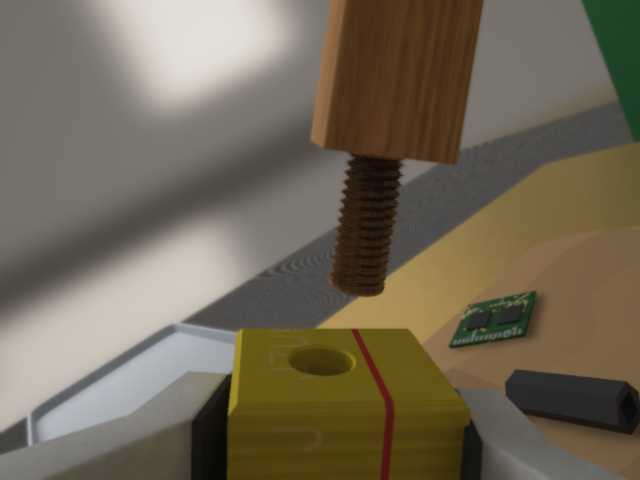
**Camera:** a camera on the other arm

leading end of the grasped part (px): (356,287)
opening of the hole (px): (321,359)
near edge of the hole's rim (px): (319,374)
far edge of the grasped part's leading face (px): (356,278)
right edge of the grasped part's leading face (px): (383,291)
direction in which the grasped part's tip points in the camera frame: [-0.13, 0.96, 0.24]
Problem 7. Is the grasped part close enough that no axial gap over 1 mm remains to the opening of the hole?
no
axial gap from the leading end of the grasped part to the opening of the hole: 10.2 mm
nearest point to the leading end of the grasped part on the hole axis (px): (324,300)
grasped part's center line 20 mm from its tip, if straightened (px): (363,171)
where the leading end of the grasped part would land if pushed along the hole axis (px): (352,341)
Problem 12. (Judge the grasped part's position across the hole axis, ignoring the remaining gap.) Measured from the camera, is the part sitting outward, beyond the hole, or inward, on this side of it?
Outward
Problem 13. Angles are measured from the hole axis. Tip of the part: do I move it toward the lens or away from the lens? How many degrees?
Toward the lens, 2°
